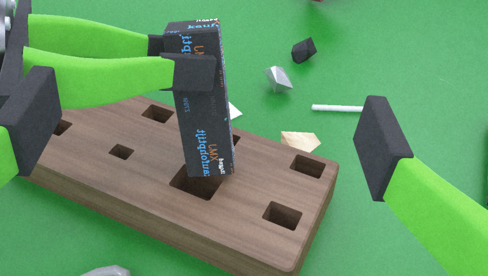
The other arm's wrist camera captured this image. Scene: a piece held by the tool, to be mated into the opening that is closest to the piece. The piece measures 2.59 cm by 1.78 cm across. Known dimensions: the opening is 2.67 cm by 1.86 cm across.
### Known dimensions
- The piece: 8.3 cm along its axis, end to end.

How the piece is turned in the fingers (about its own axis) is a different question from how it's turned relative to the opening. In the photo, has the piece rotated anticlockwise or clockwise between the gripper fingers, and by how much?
It has rotated 21° clockwise between the fingers.
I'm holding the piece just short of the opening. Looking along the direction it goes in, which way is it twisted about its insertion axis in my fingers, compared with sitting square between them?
Clockwise
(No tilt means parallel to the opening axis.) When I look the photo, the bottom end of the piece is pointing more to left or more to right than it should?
right
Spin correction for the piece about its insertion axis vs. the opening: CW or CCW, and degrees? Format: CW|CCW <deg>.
CW 26
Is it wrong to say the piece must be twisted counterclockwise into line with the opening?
Yes
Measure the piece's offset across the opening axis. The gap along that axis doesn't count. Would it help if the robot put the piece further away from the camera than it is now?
No
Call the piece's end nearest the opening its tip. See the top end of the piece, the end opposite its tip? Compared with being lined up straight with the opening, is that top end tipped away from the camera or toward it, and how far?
Away from the camera, 12 degrees.
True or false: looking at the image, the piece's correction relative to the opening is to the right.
False
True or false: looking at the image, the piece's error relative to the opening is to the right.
True
